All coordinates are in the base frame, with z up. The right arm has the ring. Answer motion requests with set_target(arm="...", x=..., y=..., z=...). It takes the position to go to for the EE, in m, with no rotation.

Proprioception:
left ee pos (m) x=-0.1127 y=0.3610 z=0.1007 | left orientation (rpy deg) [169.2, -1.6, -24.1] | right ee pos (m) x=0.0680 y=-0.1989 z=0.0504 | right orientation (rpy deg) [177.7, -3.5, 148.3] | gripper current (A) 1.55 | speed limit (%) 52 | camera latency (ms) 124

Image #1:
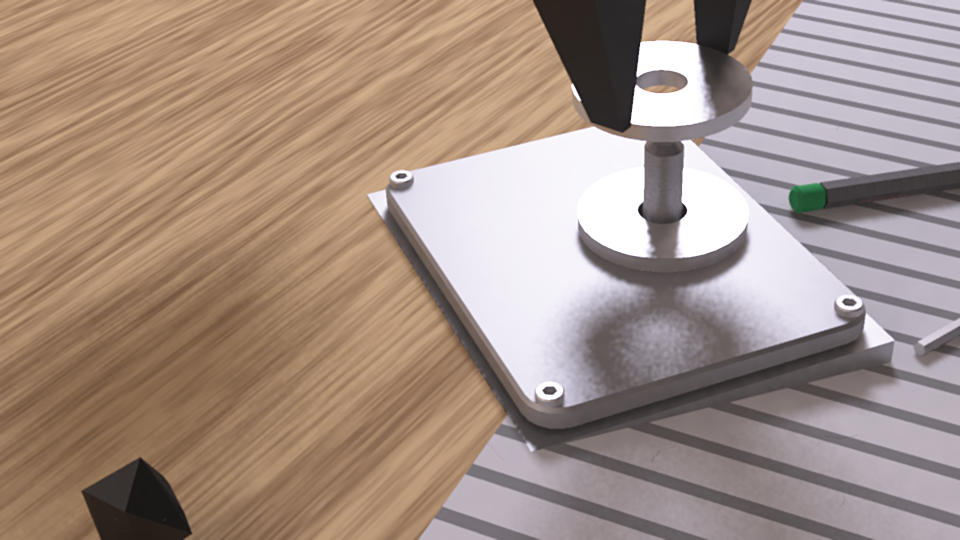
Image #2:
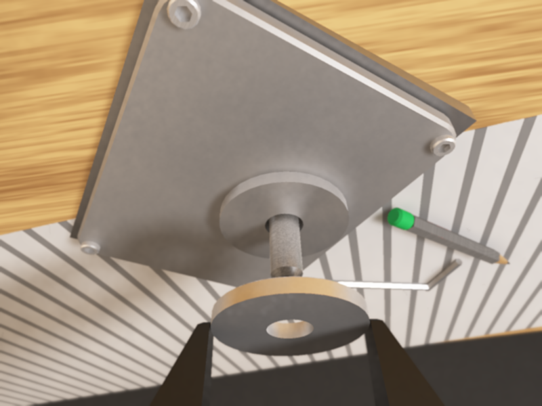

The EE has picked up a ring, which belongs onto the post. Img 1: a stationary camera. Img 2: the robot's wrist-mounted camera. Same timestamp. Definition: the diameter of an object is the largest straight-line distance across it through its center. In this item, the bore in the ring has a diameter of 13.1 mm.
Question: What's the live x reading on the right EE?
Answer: 0.0680
